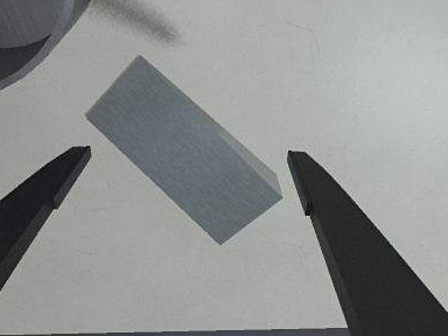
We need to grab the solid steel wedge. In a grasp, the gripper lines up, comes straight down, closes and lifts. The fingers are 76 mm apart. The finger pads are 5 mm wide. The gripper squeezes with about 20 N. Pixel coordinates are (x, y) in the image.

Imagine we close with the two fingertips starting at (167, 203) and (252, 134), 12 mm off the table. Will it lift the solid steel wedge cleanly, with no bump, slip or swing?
Yes
